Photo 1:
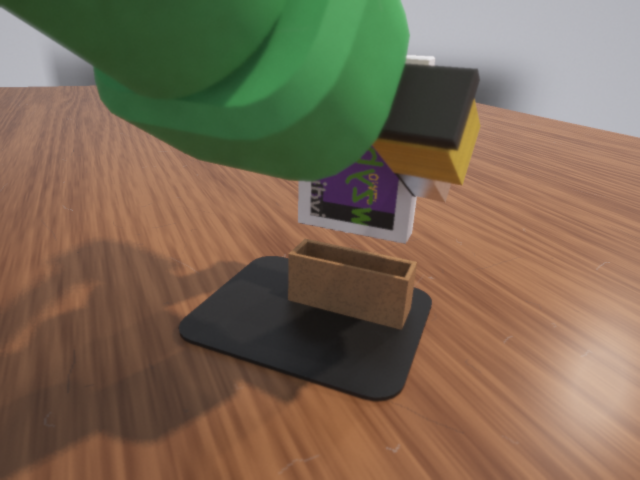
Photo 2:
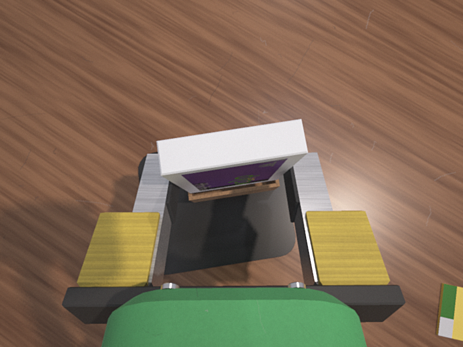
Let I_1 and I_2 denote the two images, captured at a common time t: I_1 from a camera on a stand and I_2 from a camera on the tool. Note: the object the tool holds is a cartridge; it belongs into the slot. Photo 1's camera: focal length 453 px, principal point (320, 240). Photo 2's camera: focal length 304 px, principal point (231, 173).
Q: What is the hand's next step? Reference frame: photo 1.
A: It's lined up and straight, so slide it straight in.
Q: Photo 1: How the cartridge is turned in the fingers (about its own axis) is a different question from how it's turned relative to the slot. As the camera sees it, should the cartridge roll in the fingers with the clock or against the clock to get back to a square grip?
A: with the clock
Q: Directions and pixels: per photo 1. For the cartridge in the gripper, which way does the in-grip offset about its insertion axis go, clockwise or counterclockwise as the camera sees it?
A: counterclockwise
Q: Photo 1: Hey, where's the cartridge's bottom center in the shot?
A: (353, 228)
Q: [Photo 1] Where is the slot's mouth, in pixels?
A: (352, 257)
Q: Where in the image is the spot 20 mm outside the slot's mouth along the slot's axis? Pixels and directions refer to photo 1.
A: (355, 216)
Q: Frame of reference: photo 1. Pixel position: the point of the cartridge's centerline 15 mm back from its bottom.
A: (356, 195)
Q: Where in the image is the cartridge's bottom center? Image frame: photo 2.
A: (232, 176)
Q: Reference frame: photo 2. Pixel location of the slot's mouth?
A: (232, 178)
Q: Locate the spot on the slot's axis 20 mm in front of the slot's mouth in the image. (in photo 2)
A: (232, 173)
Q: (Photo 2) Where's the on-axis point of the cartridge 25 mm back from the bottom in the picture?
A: (232, 169)
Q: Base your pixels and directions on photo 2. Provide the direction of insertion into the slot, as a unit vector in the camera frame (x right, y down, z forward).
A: [0.00, 0.15, 0.99]
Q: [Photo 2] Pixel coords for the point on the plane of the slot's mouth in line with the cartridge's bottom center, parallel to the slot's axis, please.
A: (232, 179)
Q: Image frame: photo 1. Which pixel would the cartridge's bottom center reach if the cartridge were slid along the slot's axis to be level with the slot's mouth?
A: (351, 258)
